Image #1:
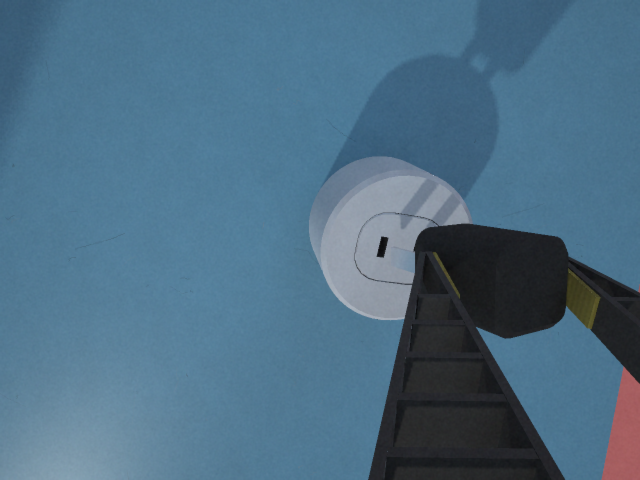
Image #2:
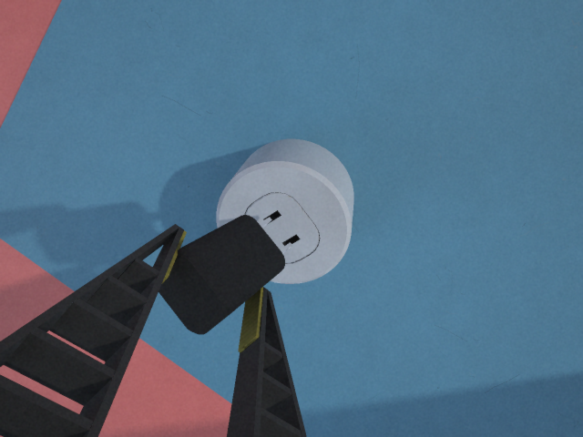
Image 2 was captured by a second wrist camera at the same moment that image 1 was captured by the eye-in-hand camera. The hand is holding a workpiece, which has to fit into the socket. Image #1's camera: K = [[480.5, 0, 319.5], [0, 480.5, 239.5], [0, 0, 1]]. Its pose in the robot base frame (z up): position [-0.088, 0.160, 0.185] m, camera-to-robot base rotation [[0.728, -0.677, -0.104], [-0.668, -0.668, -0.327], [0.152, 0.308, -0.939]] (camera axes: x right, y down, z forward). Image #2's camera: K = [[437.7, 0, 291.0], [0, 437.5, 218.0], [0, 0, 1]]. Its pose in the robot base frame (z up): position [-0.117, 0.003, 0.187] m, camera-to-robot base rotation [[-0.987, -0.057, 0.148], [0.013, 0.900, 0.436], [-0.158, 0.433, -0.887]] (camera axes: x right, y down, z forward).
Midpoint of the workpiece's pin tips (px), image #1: (407, 253)
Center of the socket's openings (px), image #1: (399, 249)
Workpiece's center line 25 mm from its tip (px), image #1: (459, 267)
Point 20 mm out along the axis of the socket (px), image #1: (419, 270)
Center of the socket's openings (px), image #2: (281, 229)
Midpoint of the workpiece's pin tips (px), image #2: (276, 235)
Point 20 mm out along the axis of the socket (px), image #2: (272, 254)
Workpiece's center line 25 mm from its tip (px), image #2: (240, 259)
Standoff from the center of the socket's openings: 6 mm
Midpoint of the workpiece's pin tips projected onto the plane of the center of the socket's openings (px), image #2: (279, 228)
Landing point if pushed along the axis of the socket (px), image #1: (402, 248)

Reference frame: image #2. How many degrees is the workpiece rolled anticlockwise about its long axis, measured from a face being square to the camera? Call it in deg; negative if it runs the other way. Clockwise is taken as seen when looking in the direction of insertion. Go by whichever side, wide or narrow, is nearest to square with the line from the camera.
6

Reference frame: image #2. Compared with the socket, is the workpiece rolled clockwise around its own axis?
No

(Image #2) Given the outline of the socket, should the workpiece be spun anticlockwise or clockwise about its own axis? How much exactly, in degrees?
10 degrees clockwise

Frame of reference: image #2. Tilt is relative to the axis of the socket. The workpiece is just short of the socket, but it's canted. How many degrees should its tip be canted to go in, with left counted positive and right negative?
+19°

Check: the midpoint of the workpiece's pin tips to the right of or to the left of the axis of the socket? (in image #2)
Left

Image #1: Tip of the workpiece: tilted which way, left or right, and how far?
17° to the left

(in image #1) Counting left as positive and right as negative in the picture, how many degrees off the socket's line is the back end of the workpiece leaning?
-17°

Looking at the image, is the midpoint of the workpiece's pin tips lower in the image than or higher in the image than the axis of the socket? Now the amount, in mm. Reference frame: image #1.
0 mm
